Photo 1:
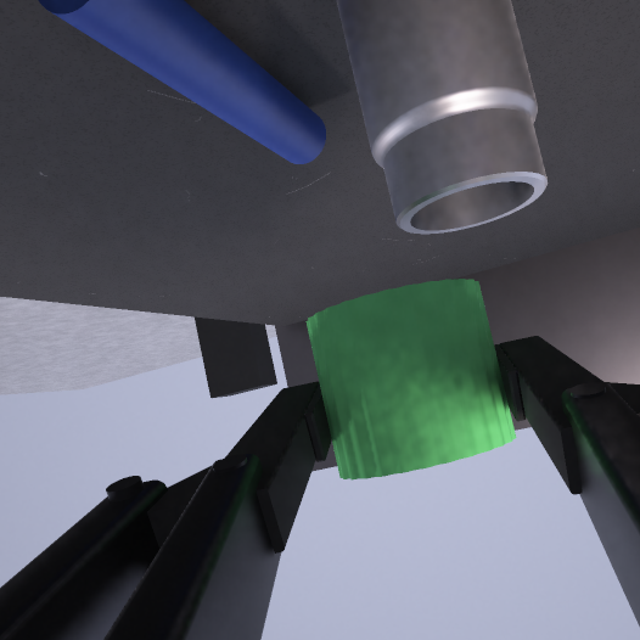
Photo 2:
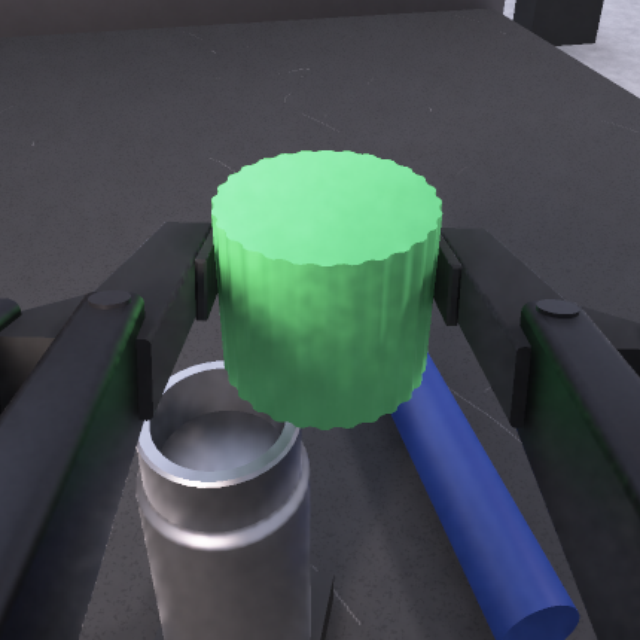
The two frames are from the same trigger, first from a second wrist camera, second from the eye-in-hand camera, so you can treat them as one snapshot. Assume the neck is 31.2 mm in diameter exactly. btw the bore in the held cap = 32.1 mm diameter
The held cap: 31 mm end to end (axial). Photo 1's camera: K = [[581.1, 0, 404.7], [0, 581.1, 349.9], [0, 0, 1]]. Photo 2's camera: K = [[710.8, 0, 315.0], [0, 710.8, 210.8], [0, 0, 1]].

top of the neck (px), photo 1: [471, 208]
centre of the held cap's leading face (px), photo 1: [393, 304]
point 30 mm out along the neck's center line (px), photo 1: [506, 352]
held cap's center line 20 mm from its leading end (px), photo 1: [415, 400]
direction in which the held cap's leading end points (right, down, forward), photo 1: [-0.22, -0.97, 0.07]
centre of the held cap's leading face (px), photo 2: [324, 352]
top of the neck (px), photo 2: [218, 415]
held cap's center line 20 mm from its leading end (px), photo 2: [325, 259]
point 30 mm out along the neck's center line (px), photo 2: [206, 287]
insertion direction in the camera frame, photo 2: [0.00, 0.86, 0.51]
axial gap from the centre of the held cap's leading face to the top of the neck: 15 mm
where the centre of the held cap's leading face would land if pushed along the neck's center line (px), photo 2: [324, 414]
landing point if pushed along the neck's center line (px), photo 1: [376, 231]
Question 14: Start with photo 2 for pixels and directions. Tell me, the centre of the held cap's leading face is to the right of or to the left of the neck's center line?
right
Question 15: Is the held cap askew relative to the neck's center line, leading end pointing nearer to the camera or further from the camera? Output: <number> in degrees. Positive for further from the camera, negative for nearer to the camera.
0
